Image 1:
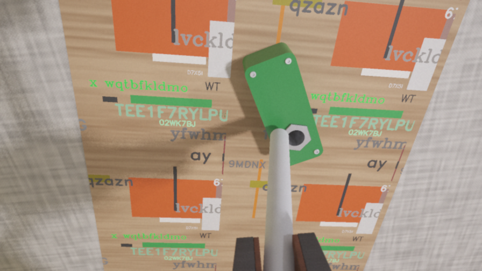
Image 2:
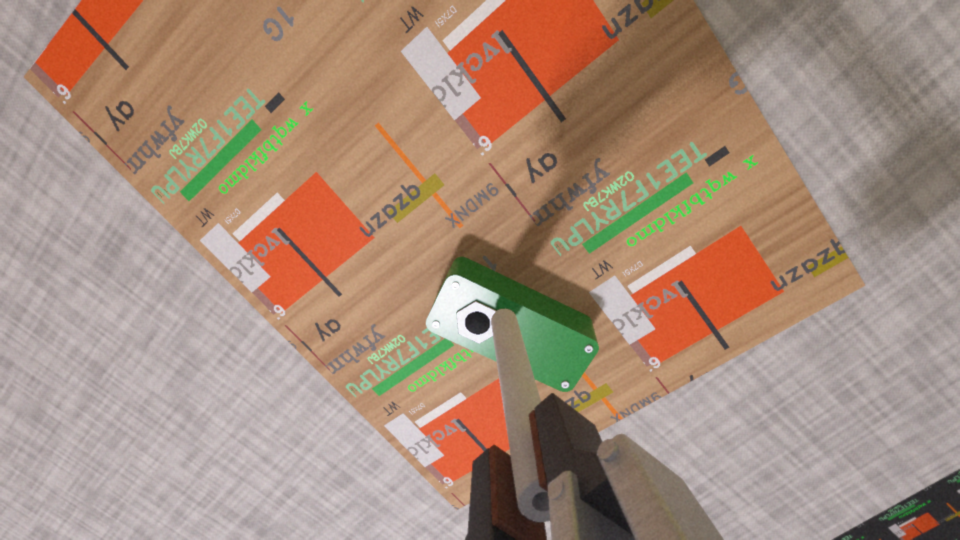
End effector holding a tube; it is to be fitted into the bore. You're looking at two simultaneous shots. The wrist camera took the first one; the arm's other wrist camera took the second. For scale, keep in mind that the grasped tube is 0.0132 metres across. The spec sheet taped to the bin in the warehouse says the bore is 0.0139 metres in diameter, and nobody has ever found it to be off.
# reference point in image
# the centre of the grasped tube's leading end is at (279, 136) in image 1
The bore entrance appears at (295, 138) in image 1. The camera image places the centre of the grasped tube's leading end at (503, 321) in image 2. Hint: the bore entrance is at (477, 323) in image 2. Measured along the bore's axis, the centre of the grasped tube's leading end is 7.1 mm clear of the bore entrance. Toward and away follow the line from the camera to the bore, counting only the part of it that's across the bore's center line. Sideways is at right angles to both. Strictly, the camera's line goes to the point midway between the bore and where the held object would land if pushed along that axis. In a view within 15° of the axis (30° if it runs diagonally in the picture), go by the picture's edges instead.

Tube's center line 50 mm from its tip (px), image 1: (279, 177)
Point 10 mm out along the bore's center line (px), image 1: (298, 144)
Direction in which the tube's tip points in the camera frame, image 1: [0.10, -0.48, 0.87]
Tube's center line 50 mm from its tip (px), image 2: (513, 365)
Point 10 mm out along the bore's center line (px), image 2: (475, 332)
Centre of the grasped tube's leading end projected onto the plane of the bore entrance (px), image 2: (504, 314)
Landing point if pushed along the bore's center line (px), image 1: (277, 131)
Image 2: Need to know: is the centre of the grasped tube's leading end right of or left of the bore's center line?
Right
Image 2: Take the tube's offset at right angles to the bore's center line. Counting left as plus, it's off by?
-13.2 mm
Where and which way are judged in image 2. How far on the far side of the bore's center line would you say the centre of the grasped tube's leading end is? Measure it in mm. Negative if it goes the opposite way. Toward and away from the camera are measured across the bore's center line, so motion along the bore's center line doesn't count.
-7.0
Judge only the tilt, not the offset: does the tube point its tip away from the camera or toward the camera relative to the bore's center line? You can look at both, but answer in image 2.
Away
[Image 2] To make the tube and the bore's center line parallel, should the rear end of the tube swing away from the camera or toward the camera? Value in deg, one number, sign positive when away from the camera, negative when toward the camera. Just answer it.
+7
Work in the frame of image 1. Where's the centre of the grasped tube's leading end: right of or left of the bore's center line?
Left
